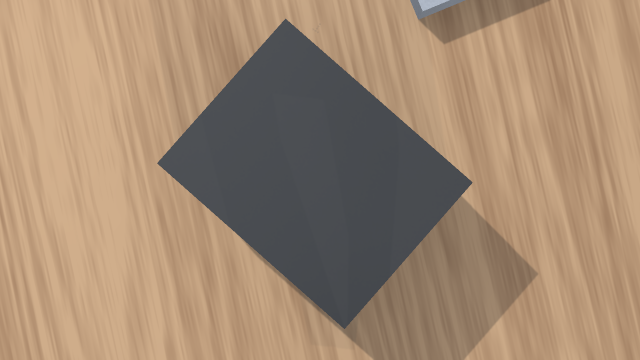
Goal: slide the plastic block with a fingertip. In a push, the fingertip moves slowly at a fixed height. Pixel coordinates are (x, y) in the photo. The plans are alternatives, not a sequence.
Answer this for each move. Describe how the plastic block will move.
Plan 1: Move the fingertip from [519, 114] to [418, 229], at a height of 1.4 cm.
It slides, and turns clockwise by about 30° (seen from above).
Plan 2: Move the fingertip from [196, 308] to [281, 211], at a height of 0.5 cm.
It slides along with almost no turn.
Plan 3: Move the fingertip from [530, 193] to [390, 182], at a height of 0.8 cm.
It slides along with almost no turn.
